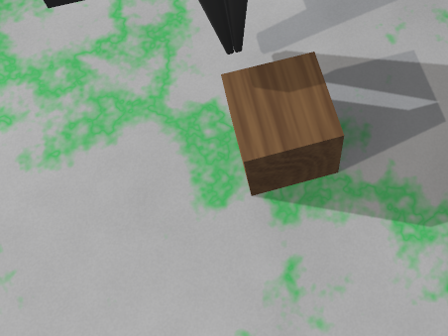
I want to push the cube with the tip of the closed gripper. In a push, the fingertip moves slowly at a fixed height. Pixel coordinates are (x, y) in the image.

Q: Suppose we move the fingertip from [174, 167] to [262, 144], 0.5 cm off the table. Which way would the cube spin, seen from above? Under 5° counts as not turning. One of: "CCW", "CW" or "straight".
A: straight
